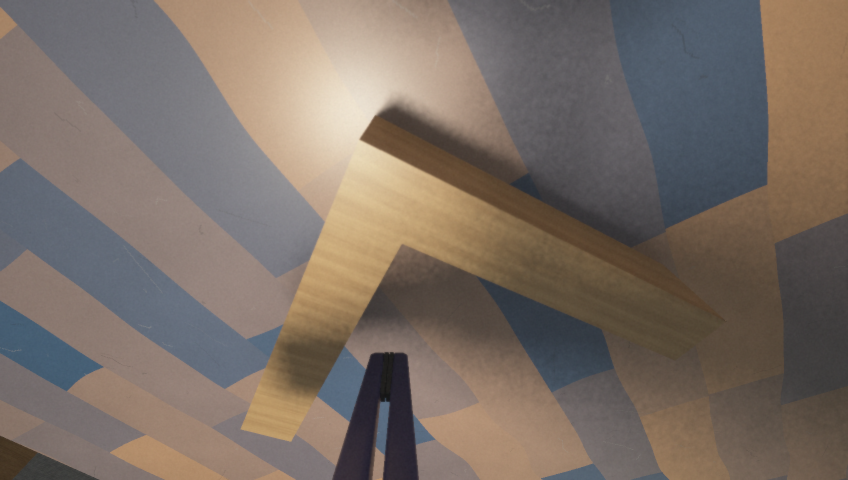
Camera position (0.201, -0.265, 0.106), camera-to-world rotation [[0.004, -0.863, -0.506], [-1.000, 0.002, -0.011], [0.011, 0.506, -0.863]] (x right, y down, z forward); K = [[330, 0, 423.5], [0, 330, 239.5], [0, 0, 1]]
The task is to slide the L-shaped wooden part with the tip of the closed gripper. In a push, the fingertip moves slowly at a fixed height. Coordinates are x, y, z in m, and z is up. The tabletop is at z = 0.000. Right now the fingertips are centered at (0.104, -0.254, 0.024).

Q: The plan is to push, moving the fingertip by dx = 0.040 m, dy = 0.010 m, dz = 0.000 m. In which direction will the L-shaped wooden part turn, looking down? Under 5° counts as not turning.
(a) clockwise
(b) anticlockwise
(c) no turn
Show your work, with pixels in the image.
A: The push goes from (389, 356) to (351, 264).
In the image, it goes mostly up.
The center of mass is at (426, 282). Projected to the push's height, it's at (426, 298).
The push's line passes left of the center of mass.
Pushing up, left of the center of mass, turns it clockwise.
Answer: a

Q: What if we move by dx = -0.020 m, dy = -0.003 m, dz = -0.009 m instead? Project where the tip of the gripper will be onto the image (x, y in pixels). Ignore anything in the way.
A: (401, 371)

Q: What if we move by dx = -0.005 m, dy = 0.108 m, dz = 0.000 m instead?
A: (95, 367)

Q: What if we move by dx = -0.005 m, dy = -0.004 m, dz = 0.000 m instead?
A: (401, 364)

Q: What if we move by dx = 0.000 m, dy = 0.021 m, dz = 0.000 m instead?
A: (330, 356)
